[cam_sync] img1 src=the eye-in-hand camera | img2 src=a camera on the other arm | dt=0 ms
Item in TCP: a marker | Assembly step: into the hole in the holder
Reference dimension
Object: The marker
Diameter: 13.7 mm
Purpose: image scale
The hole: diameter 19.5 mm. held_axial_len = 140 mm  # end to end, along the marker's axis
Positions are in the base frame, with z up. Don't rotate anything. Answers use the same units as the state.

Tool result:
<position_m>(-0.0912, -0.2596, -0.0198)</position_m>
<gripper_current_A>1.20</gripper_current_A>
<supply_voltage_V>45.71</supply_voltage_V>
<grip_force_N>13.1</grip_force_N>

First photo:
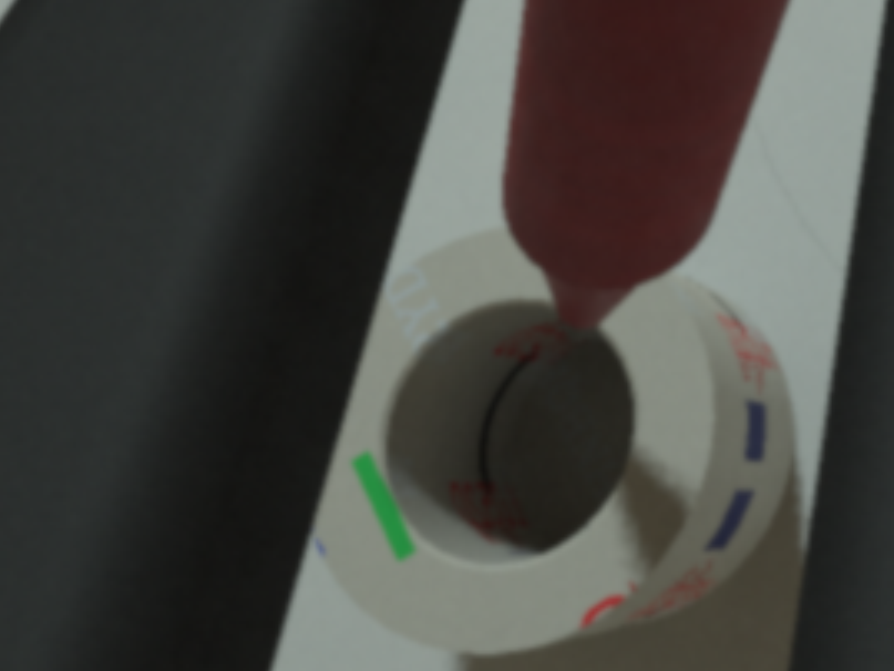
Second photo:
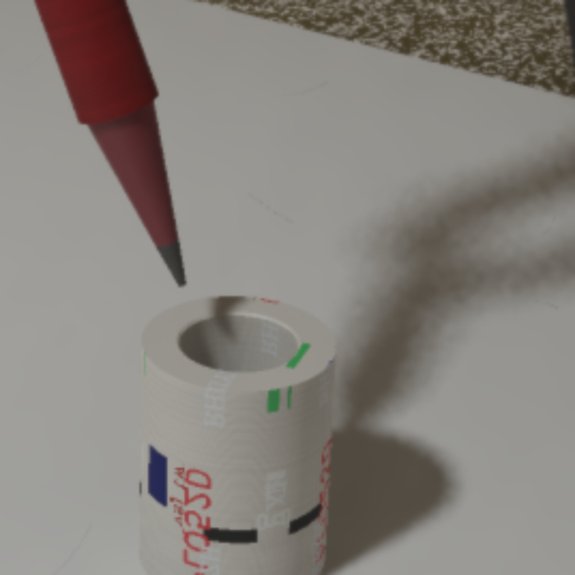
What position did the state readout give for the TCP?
(-0.0912, -0.2596, -0.0198)
